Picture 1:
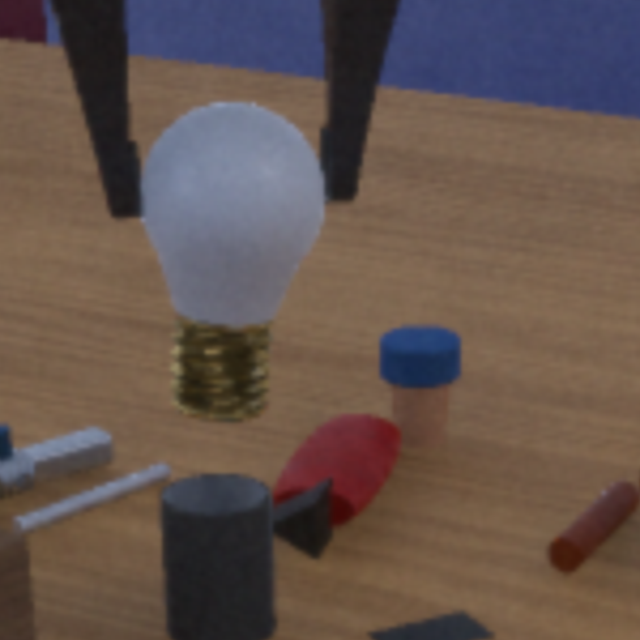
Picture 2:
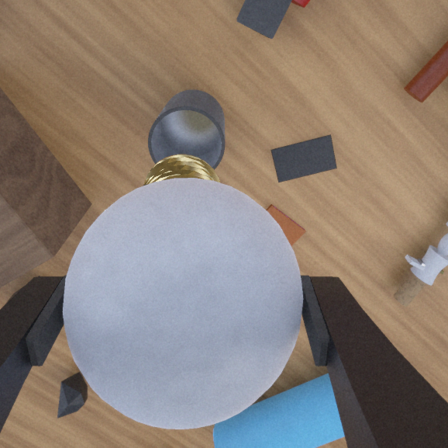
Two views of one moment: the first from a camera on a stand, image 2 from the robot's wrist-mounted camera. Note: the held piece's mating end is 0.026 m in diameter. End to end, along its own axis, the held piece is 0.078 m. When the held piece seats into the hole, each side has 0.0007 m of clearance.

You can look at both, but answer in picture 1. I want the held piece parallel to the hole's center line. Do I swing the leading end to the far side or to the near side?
Far side

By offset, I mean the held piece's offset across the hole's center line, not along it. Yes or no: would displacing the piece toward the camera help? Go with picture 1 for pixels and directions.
No

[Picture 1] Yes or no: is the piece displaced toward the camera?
Yes

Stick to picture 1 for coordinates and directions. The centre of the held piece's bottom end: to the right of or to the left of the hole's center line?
Right

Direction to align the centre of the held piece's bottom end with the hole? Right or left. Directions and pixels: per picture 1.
Left

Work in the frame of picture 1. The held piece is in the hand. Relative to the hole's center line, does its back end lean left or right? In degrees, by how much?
Right, 6°

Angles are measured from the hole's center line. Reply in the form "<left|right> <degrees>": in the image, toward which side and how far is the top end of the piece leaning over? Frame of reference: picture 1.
right 6

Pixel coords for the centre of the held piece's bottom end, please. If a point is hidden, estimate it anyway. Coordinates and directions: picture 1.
[218, 407]

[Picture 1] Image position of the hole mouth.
[215, 493]

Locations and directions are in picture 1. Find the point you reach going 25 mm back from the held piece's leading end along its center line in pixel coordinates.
[224, 314]

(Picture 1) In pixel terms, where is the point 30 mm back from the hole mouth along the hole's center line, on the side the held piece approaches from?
[210, 387]

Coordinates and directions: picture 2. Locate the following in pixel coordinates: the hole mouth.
[186, 144]

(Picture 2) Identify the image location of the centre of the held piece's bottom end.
[182, 189]

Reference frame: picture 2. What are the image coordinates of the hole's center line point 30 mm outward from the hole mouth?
[178, 172]

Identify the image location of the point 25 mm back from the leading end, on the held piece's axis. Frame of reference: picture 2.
[183, 224]

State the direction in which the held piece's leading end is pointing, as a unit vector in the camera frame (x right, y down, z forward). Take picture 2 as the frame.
[-0.11, -0.33, 0.94]

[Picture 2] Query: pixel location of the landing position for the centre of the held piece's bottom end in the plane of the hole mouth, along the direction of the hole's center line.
[188, 162]

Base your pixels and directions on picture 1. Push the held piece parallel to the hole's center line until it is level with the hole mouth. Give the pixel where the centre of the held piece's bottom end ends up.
[222, 503]
